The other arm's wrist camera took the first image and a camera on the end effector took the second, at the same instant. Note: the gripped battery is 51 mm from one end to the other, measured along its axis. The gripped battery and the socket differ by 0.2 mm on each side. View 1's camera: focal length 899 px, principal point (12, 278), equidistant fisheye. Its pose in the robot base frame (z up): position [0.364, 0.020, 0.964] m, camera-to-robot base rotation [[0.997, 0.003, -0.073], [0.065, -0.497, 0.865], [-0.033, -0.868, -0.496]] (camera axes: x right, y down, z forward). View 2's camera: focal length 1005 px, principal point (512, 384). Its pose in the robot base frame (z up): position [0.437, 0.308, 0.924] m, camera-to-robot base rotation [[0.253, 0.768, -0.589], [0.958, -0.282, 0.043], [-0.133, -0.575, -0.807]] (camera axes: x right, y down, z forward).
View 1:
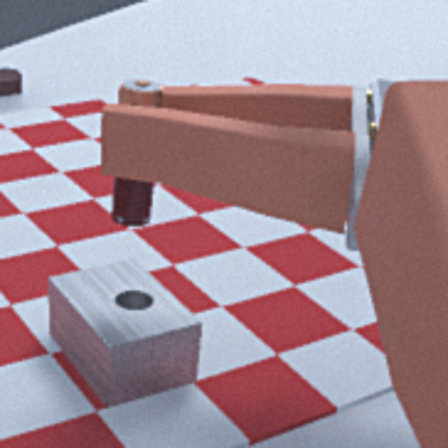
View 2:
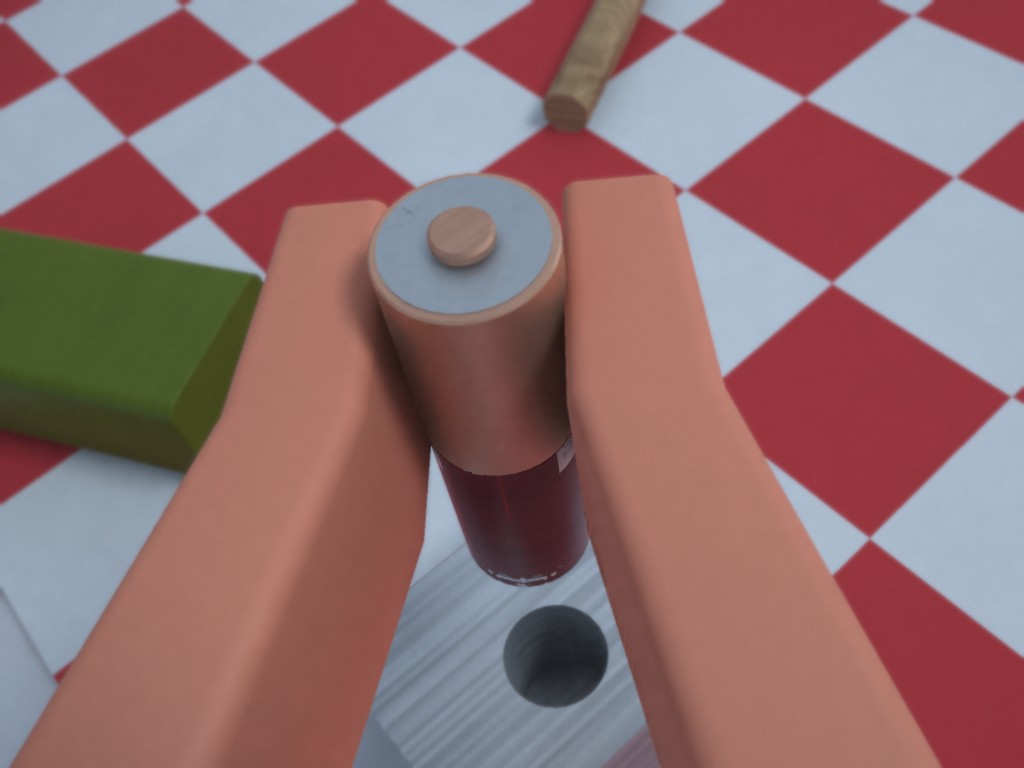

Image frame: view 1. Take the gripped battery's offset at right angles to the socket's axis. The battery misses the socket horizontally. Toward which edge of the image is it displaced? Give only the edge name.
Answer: left

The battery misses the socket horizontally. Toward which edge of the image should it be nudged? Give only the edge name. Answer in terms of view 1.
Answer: right

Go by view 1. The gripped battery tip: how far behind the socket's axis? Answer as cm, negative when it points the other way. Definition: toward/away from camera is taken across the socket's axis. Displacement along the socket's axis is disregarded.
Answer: +0.07

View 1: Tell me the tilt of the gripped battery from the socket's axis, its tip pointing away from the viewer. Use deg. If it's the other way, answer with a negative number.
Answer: -1

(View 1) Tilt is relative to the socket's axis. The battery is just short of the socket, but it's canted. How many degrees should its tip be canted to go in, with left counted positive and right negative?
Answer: -3°

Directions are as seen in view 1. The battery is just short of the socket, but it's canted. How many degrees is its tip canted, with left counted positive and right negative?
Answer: +3°
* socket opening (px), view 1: (134, 300)
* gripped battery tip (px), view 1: (130, 219)
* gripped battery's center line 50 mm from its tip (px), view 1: (142, 85)
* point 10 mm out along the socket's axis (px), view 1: (135, 277)
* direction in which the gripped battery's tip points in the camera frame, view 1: [-0.02, 0.87, 0.49]
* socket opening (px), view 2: (555, 654)
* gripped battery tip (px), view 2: (528, 528)
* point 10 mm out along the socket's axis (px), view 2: (547, 627)
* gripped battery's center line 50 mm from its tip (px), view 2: (462, 241)
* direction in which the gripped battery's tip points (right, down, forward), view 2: [0.11, 0.53, 0.84]
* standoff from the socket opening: 3.34 cm
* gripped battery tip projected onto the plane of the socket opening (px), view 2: (556, 637)
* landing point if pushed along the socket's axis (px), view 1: (128, 299)

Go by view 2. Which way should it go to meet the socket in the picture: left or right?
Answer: Left

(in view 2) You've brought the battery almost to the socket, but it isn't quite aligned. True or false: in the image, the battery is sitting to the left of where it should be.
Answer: False
